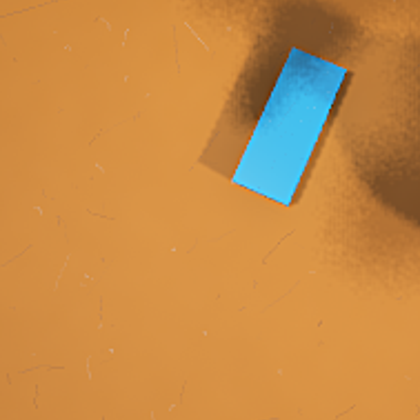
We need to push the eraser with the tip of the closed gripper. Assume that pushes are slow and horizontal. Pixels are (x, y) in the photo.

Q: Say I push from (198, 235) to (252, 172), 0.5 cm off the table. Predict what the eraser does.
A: It slides along with almost no turn.
